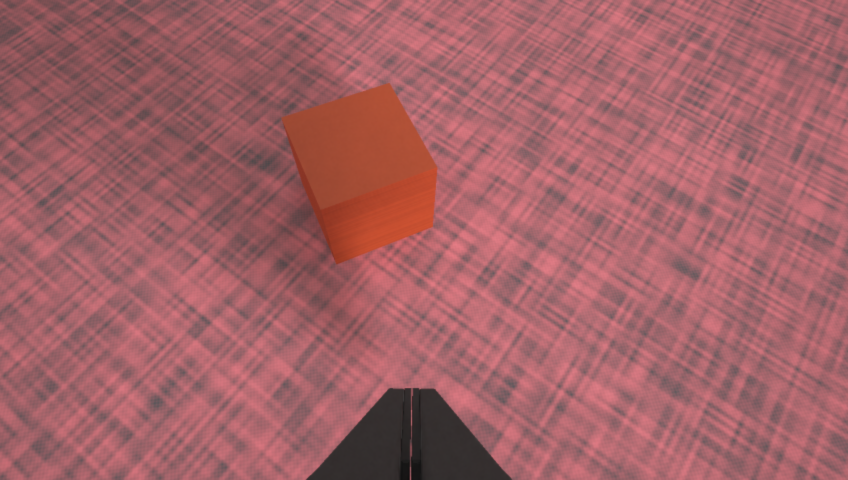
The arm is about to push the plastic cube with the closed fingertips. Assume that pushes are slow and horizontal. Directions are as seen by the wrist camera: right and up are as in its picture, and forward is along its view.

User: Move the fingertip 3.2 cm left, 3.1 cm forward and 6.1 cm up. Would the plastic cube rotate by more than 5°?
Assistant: Yes

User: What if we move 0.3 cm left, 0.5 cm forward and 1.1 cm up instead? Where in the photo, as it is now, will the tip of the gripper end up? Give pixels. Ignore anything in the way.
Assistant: [400, 368]
